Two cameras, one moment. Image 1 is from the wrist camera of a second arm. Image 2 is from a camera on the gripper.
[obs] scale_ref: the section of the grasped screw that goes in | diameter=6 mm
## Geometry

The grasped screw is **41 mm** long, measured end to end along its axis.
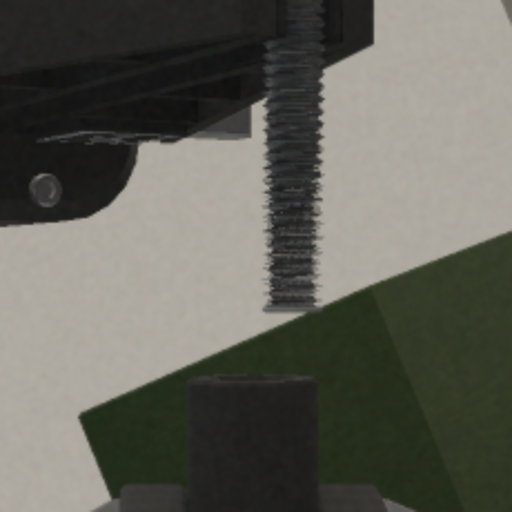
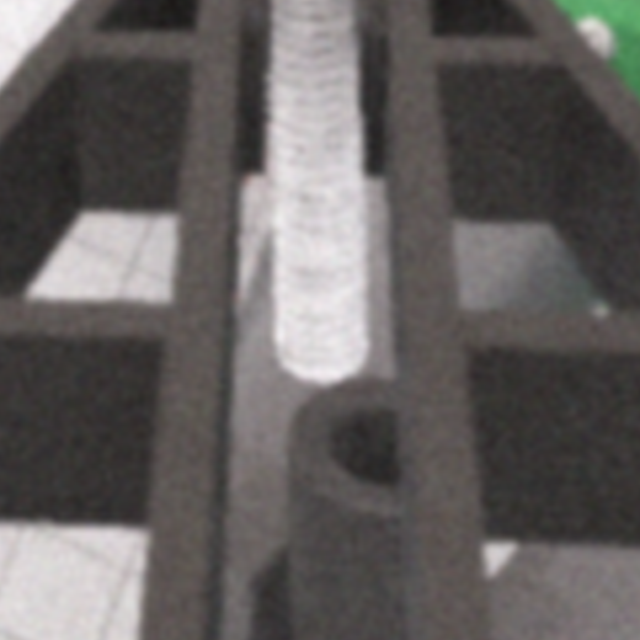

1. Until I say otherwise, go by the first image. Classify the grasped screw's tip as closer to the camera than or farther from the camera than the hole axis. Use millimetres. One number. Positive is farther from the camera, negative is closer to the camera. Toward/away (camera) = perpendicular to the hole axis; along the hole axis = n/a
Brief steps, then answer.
The first image: tip at [292, 312], hole at [252, 378]
The second image: tip at [321, 352], hole at [379, 438]
Let g be the gap along the axis, d the offset away from the first image's camera, and s the offset to the right in the first image
s ≈ 3.8 mm
In the first image it looks 6.2 mm out along the axis: 1.0 g + 0.06 d = 6.2
In the second image it looks 5.1 mm out along the axis: 0.73 g - 0.58 d + 0.37 s = 5.1
Solving: g = 6.1 mm, d = 1.3 mm
So: 1.3

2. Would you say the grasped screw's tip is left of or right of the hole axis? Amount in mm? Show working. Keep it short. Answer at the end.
Tip at [292, 312], hole at [252, 378]
Gap along the axis ≈ 6.2 mm
Pushed straight in, it lands at [292, 377]
Its miss has a component of 40.1 px right
Scale that way ≈ 10.56 px/mm
Offset = 40.1 / 10.56 = 3.8 mm
So: 3.8 mm right

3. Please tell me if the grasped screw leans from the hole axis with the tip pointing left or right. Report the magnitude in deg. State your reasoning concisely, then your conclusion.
Tip at [292, 312]
20 mm back along its center line: [293, 101]
If it were straight, that would be at [291, 101]
The difference has a component of 2.7 px right
At about 10.57 px/mm, that's 2.7 / 10.57 = 0.3 mm
Its tail end leans asin(0.3 / 20) = 1° that way, so its tip points left
So: 1° left

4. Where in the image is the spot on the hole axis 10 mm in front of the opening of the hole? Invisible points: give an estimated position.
[251, 272]

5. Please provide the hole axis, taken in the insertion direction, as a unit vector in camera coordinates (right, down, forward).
[0.01, 1.00, 0.02]

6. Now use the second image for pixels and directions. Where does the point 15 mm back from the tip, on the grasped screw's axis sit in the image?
[318, 165]

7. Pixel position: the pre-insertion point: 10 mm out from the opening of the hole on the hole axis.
[381, 319]

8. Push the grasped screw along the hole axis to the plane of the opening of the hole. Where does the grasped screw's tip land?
[321, 424]

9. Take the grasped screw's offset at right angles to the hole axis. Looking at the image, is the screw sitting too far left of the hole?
Yes

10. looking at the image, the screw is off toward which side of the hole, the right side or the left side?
the left side

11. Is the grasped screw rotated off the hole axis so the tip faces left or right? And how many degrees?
1° right
